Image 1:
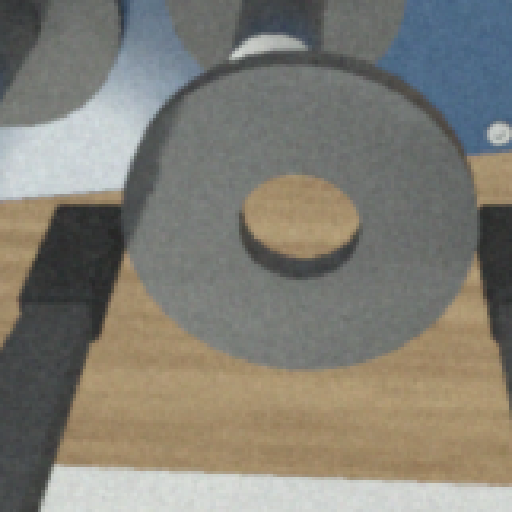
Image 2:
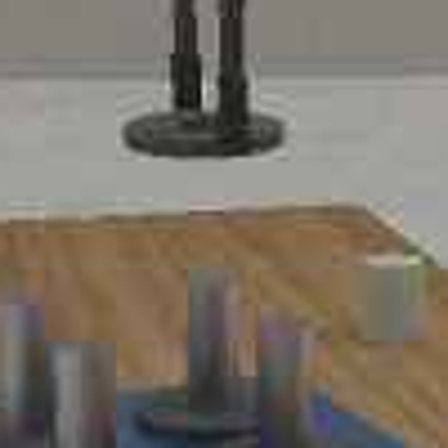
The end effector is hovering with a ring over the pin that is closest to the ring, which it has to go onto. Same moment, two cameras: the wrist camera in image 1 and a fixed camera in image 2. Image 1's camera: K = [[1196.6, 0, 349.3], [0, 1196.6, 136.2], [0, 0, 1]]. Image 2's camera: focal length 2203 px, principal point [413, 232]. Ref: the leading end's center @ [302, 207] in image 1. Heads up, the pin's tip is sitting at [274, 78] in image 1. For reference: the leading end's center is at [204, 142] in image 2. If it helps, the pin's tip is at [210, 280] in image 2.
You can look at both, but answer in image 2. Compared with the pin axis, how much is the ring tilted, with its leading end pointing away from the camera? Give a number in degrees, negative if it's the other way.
2

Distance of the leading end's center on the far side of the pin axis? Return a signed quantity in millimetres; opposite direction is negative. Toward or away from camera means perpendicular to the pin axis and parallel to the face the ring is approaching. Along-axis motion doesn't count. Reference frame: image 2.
5.5

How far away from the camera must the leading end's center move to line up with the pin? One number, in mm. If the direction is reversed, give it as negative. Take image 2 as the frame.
-5.5

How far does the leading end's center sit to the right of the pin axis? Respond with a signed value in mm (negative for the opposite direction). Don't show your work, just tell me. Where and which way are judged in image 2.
-1.3

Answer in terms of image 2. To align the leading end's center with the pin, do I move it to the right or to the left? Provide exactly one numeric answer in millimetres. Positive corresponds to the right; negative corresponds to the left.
1.3

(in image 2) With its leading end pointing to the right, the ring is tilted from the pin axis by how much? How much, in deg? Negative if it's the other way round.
0

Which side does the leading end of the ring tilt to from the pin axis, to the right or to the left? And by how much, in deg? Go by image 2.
0 deg

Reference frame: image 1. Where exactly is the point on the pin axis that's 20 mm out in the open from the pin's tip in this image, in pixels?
[266, 139]

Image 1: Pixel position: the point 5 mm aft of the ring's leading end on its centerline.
[299, 228]

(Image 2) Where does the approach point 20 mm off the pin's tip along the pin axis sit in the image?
[209, 209]

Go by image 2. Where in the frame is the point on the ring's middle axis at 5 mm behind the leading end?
[204, 124]

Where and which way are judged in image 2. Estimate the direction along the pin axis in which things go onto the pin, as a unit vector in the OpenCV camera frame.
[0.00, 0.98, 0.21]

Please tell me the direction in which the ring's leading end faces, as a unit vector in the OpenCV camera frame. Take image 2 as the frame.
[-0.01, 0.97, 0.24]

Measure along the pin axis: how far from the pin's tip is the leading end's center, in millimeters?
37.8 mm

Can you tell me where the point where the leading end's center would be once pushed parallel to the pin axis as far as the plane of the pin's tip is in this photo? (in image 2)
[206, 275]

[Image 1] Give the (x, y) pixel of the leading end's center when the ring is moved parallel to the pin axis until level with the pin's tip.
[310, 78]
